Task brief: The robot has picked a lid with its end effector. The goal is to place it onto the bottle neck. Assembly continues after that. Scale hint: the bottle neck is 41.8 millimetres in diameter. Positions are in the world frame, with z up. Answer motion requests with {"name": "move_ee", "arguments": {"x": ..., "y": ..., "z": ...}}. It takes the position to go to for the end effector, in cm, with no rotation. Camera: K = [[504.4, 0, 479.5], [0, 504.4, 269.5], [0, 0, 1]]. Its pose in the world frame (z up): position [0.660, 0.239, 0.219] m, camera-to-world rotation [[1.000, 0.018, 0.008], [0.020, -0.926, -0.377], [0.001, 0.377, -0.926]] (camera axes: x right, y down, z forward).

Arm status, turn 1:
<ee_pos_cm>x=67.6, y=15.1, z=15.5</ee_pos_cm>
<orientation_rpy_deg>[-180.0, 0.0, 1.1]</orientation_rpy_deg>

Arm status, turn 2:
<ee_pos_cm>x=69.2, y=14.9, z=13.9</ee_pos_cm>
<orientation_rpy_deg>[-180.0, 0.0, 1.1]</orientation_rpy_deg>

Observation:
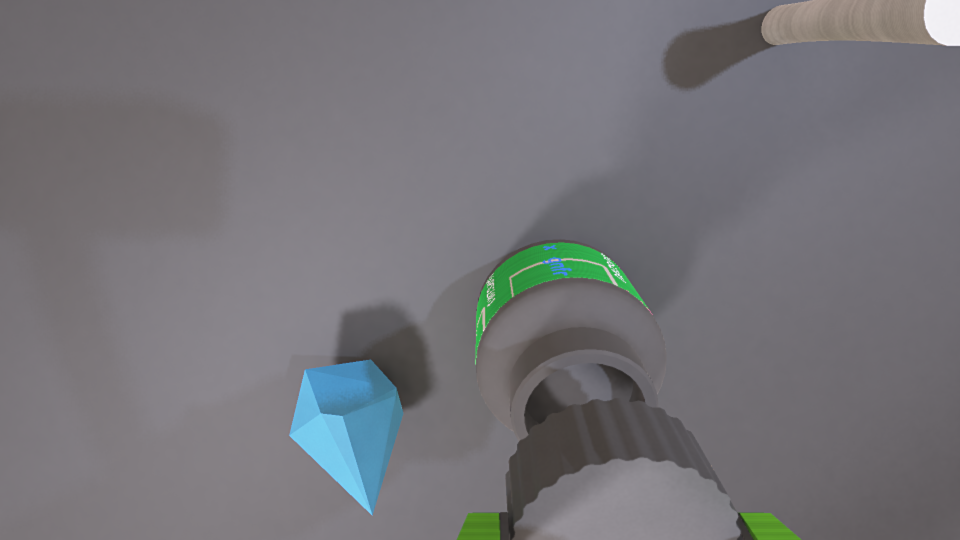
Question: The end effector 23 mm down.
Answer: {"name": "move_ee", "arguments": {"x": 69.2, "y": 14.9, "z": 11.6}}
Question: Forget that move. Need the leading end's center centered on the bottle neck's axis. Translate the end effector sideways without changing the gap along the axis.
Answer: {"name": "move_ee", "arguments": {"x": 69.2, "y": 14.9, "z": 13.9}}
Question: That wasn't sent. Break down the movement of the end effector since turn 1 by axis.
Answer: x=1.6, y=-0.2, z=-1.6
